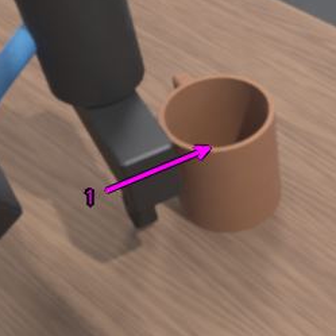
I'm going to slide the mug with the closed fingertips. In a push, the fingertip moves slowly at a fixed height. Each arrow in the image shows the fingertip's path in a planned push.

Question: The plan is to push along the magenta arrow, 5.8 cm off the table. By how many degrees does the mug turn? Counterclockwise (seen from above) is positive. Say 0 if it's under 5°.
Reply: 8
